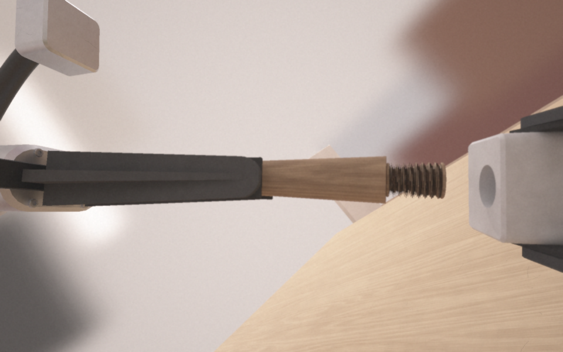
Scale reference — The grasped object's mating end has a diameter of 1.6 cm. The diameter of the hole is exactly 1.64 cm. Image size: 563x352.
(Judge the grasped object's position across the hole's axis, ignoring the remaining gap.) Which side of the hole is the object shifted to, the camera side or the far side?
The far side, 10.8 mm.
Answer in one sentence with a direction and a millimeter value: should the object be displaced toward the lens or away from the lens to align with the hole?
It should be displaced 10.8 mm toward the lens.
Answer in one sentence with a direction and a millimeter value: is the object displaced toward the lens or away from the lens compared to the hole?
It is displaced 10.8 mm away from the lens.
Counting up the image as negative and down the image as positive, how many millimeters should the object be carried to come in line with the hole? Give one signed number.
+2.3 mm
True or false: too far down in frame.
False
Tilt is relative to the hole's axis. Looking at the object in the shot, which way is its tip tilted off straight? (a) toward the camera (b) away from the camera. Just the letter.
a
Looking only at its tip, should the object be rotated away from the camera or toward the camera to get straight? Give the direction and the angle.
Away from the camera, 5°
